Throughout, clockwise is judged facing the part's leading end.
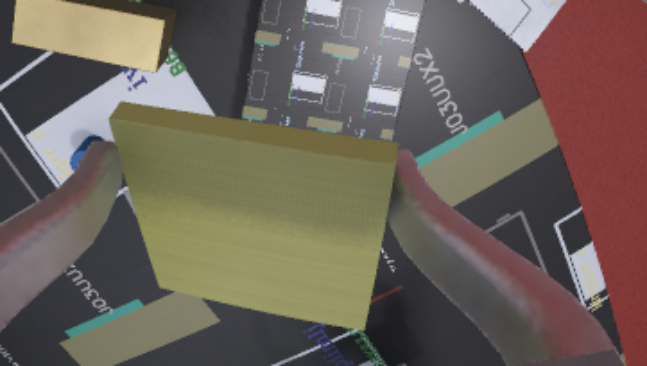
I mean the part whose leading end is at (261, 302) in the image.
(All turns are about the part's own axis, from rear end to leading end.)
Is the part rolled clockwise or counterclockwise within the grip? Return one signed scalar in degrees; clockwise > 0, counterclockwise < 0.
-15
